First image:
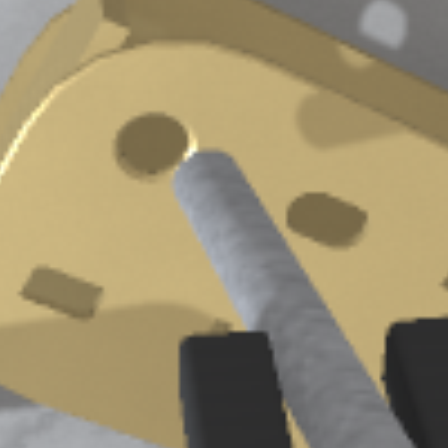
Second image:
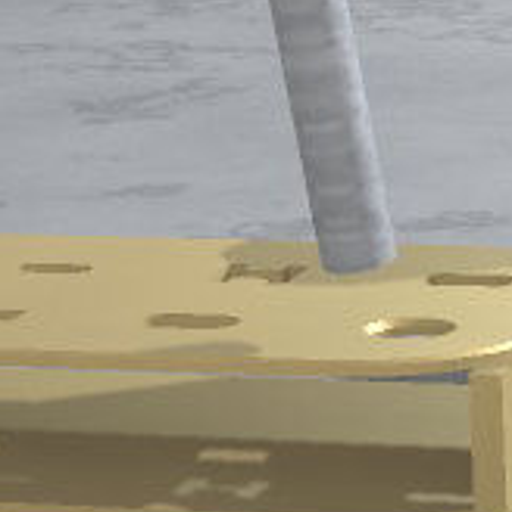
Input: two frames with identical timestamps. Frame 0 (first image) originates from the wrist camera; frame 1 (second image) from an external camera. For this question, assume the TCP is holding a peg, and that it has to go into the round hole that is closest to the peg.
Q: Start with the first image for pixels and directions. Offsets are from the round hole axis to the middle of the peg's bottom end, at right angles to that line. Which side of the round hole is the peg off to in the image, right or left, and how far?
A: Right, 5 mm

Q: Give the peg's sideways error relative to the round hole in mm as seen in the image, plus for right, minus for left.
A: +5 mm

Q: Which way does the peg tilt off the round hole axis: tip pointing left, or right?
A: left

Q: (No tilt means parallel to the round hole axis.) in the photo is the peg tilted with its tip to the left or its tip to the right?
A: left

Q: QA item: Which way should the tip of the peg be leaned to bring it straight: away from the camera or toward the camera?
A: The tip should be leaned 3° toward the camera.

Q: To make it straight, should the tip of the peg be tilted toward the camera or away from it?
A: The tip should be tilted 3° toward the camera.
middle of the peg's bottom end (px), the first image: (206, 180)
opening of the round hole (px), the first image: (155, 147)
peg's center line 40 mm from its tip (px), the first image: (346, 422)
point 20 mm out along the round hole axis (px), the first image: (172, 263)
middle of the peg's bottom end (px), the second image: (359, 260)
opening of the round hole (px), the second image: (410, 328)
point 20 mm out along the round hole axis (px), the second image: (401, 115)
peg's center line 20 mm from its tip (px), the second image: (318, 55)
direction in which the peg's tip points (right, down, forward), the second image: [0.20, 0.96, 0.19]
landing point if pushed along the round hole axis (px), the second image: (362, 332)
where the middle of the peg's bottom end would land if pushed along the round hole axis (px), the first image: (198, 144)
